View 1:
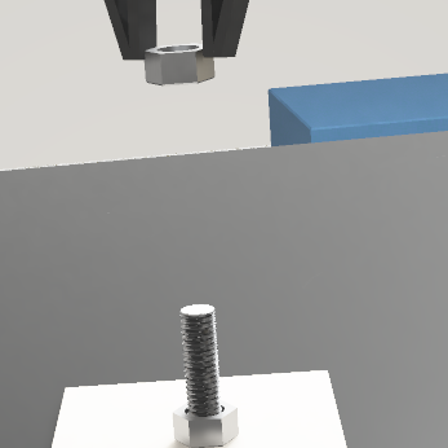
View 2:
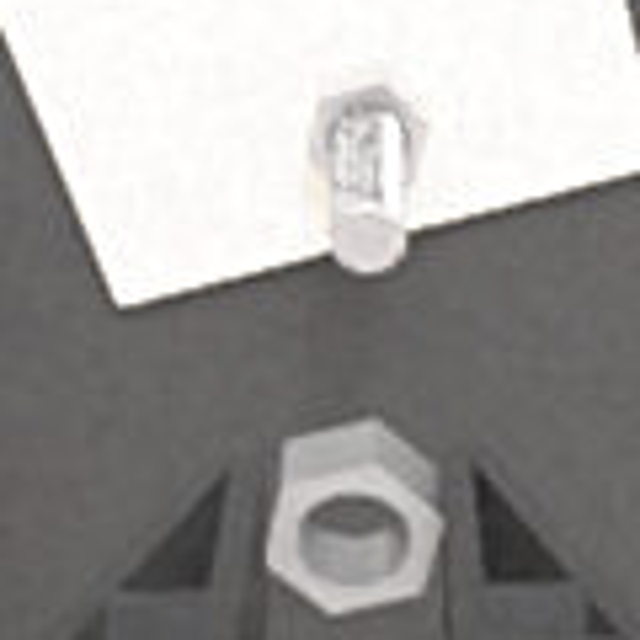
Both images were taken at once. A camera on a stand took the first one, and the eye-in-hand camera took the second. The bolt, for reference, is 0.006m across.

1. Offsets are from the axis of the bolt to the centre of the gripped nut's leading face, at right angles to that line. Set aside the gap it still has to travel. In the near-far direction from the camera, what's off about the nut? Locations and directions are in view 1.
It's too far from the camera.

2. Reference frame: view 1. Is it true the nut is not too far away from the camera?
No
